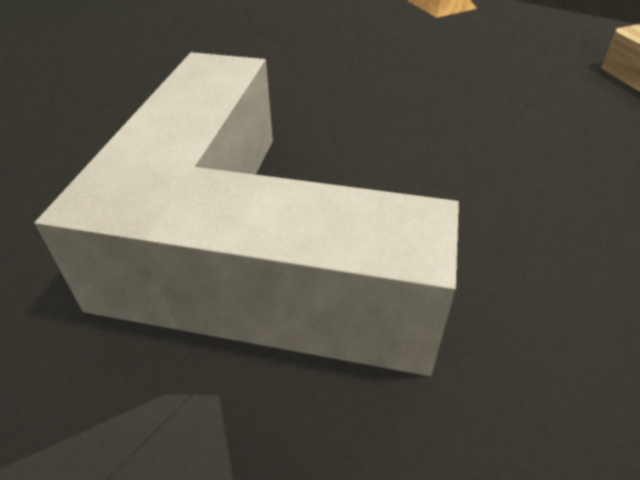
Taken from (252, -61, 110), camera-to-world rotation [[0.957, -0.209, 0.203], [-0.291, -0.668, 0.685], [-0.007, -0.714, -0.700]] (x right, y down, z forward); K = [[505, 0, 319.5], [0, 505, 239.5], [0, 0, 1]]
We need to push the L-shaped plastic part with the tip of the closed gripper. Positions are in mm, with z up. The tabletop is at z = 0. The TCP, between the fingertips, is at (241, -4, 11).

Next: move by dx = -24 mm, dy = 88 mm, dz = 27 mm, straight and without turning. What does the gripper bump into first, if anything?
The L-shaped plastic part

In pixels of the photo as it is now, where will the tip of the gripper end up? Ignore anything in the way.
(51, 102)

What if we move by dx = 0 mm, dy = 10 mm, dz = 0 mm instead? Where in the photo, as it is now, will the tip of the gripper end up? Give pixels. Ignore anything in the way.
(188, 362)

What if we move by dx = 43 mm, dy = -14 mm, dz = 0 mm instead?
(407, 408)
